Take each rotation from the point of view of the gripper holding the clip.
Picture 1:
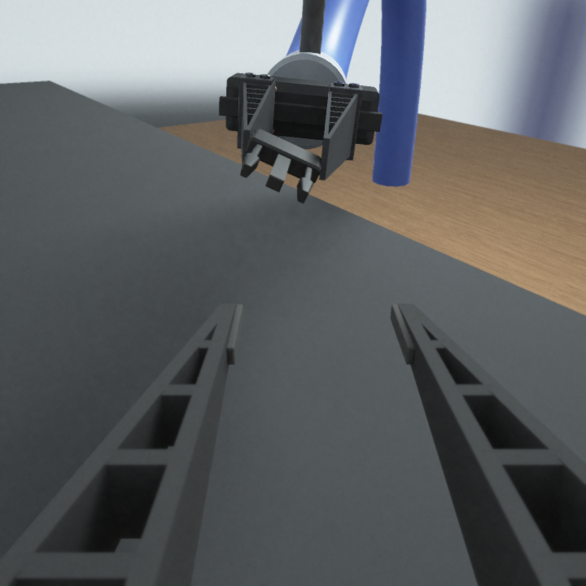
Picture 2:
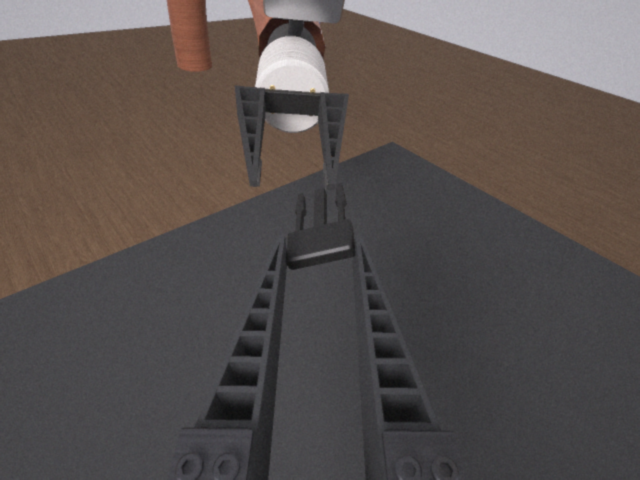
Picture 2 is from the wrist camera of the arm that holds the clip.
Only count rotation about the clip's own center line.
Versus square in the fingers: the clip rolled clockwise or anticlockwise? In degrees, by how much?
anticlockwise, 19°
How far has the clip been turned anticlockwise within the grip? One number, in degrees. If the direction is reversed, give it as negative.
19
